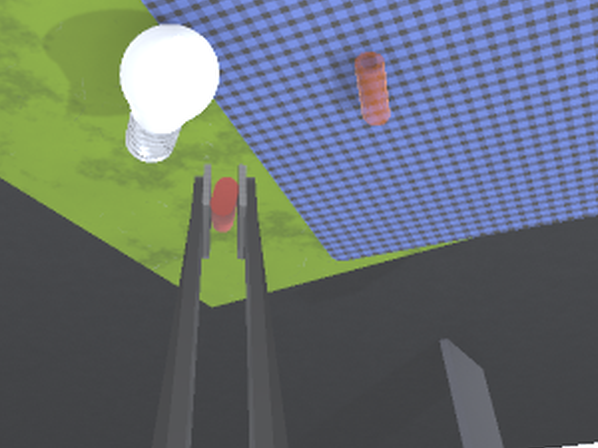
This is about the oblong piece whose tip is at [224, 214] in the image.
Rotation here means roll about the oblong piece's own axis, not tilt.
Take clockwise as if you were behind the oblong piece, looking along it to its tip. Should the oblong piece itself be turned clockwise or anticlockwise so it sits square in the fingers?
Anticlockwise

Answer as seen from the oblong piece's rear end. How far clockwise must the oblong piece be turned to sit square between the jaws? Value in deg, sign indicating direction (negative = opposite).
-15

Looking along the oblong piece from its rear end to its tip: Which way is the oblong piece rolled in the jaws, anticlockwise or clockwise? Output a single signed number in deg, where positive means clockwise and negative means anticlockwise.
15

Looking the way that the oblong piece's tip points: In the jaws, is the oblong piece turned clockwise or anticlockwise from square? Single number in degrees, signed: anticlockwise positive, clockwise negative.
-15
